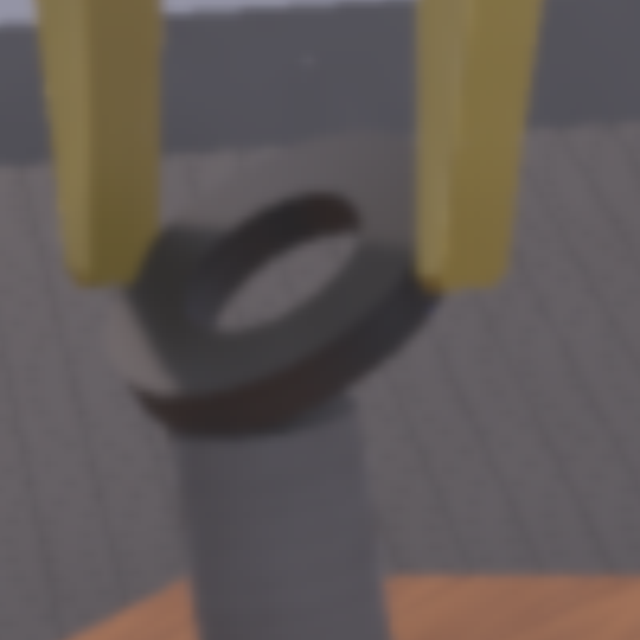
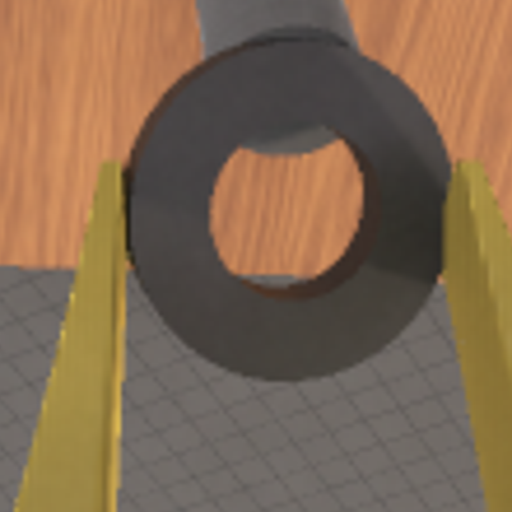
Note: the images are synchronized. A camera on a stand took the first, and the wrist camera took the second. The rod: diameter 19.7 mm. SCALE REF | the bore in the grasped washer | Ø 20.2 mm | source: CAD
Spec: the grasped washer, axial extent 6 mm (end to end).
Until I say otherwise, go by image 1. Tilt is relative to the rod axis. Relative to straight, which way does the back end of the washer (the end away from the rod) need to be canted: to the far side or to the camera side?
Far side
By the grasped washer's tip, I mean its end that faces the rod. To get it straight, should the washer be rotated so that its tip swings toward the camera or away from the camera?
Toward the camera
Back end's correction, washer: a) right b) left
a
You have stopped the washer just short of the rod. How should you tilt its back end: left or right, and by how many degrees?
Right, 21.0°
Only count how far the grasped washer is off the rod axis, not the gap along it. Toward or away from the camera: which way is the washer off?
Away from the camera
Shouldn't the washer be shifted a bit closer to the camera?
Yes
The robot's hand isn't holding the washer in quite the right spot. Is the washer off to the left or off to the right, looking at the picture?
It's off to the right.
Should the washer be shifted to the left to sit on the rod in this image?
Yes
